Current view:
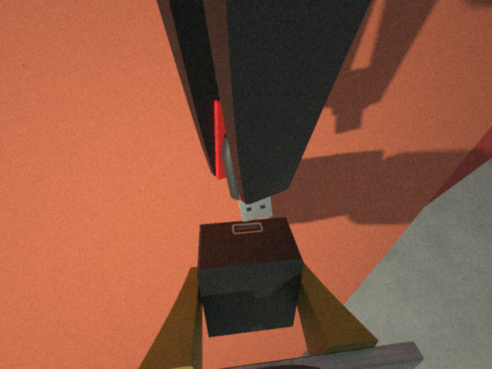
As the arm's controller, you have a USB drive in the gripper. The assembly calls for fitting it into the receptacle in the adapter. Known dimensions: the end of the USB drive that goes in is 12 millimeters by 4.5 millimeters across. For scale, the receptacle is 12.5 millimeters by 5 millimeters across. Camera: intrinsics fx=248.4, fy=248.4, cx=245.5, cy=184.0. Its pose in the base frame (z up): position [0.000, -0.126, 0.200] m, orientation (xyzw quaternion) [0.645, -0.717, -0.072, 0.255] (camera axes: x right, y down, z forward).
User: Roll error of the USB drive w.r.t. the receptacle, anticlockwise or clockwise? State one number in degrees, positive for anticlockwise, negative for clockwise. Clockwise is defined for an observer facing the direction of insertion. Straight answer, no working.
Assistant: -2

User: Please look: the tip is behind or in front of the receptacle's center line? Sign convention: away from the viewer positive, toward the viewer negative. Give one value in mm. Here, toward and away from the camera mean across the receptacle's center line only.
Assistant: -10

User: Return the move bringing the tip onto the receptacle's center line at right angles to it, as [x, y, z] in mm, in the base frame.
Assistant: [1.0, 1.2, -10.3]

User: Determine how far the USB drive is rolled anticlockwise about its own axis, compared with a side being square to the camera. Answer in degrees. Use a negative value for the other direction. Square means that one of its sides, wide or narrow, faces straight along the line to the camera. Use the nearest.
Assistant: 1

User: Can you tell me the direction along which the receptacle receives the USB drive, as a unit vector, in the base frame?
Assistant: [-1.00, 0.00, -0.10]

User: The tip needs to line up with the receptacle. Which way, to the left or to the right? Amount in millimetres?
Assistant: Left, 4 mm

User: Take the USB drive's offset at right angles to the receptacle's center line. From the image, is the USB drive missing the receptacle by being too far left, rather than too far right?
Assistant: No

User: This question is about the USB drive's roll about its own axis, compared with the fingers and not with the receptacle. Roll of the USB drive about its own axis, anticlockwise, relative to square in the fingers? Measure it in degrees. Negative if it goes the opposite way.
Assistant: -29
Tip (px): (257, 215)
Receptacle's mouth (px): (247, 228)
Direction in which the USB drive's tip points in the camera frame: [0.16, 0.83, 0.54]
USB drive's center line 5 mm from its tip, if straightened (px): (257, 205)
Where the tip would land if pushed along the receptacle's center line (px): (256, 243)
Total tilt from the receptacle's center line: 8°
